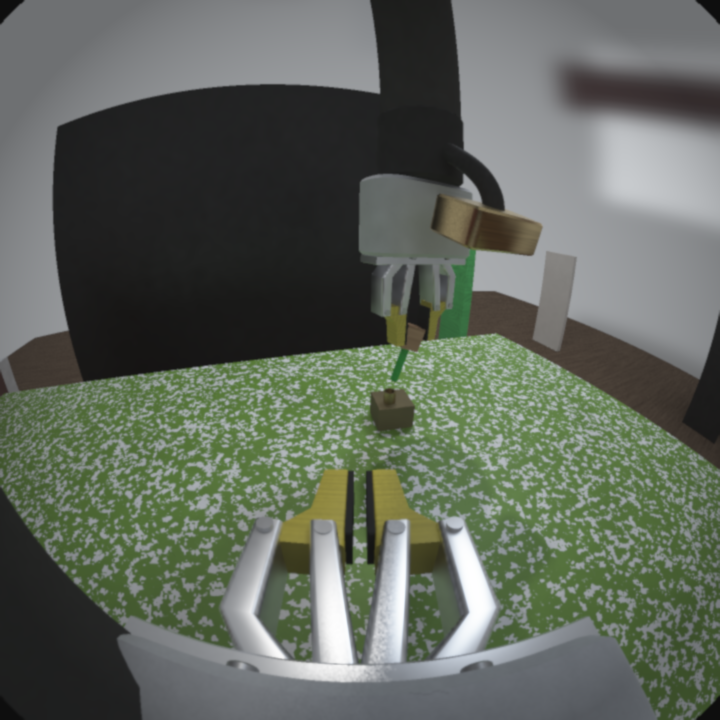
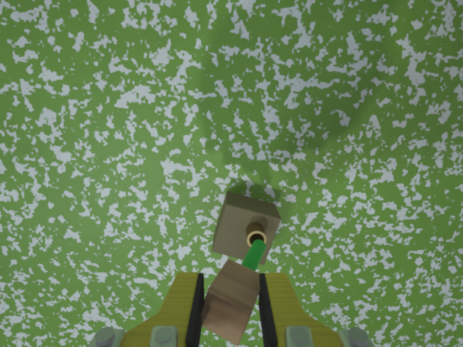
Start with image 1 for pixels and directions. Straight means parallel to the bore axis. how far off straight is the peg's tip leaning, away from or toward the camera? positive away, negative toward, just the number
-11°
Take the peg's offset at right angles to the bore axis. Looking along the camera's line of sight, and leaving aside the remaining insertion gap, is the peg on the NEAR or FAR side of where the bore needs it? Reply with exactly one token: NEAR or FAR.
NEAR
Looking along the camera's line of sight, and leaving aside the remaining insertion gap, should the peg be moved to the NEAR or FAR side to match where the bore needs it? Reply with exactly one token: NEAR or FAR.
FAR
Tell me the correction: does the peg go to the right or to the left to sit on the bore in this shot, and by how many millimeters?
To the left, 2 millimeters
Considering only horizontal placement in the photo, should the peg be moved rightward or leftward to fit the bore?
It should be moved leftward.
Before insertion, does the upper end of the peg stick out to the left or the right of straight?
right
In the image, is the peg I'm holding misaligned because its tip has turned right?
No
